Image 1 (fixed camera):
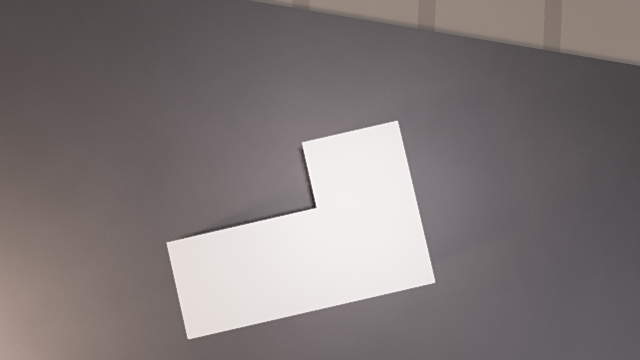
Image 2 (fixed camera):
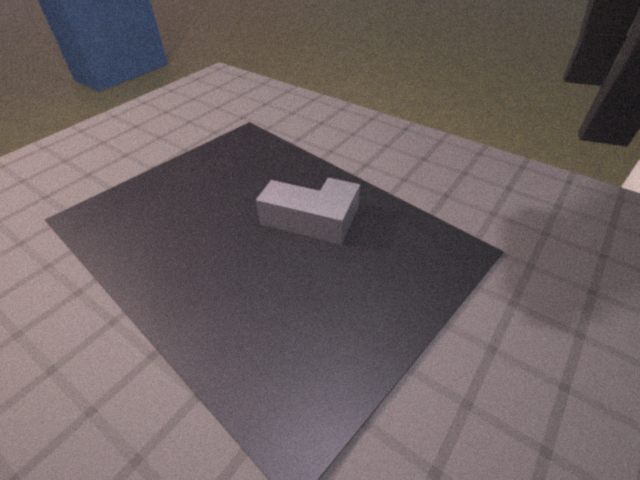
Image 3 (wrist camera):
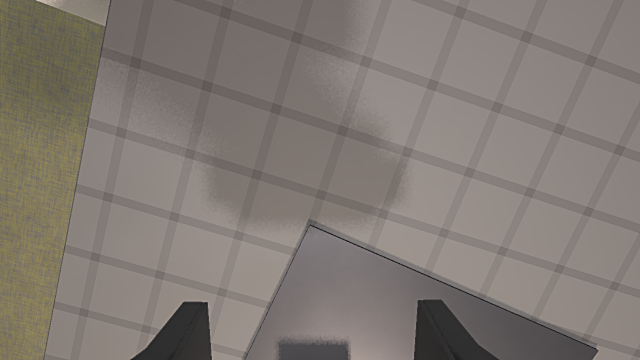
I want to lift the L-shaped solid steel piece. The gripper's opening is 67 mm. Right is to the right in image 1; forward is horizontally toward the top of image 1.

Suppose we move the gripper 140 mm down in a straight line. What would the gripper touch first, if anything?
The table
